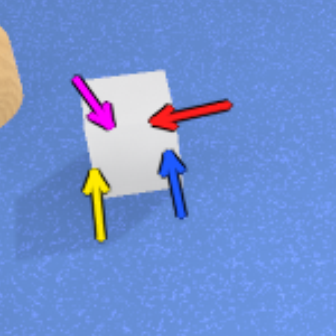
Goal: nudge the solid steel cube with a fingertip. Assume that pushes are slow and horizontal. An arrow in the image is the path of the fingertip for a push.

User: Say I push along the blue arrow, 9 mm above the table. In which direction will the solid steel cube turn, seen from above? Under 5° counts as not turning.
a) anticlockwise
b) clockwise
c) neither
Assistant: a
